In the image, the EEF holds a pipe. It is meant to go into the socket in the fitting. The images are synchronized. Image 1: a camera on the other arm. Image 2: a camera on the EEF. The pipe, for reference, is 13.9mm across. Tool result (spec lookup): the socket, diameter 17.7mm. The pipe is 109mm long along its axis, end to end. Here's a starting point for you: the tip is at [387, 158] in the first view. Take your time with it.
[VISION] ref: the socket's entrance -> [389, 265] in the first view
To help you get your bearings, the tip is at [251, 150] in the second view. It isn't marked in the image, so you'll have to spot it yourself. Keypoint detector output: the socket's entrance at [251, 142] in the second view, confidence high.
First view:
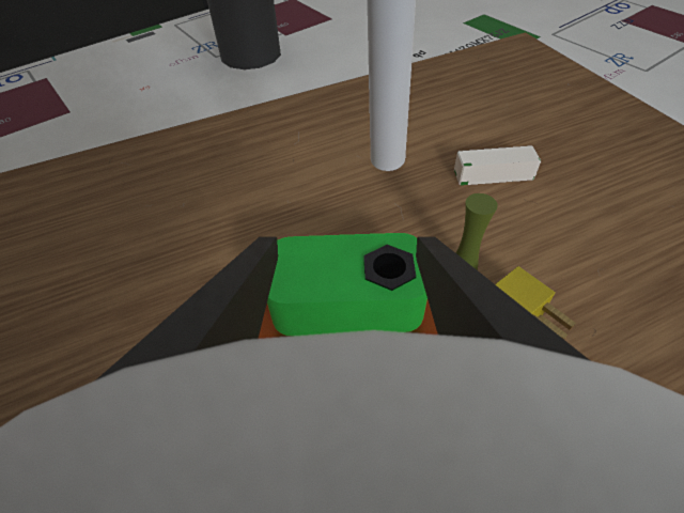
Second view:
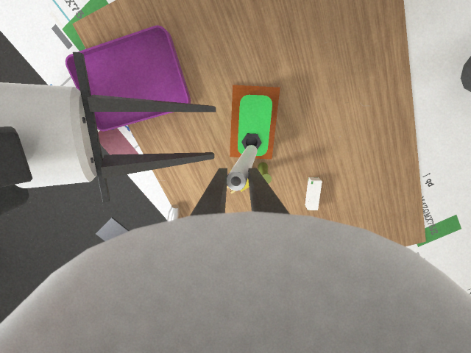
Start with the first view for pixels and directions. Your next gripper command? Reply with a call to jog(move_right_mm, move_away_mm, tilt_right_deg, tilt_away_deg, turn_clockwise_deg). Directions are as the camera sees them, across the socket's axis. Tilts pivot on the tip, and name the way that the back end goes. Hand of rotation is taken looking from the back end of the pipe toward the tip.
jog(4.1, 3.7, 1, 8, 0)
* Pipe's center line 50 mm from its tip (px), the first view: [390, 40]
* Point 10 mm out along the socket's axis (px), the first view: [390, 253]
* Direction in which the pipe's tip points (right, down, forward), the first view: [0.07, 0.54, 0.84]
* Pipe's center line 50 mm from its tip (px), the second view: [246, 160]
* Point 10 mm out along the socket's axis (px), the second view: [251, 143]
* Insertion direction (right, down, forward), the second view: [0.04, -0.35, 0.93]
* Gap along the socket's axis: 72.5 mm
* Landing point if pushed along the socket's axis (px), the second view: [249, 139]
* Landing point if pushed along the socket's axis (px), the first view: [381, 270]
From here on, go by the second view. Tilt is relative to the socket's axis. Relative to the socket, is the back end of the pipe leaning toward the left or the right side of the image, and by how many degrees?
Toward the left side, 7 degrees
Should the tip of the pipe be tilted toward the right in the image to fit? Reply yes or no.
no
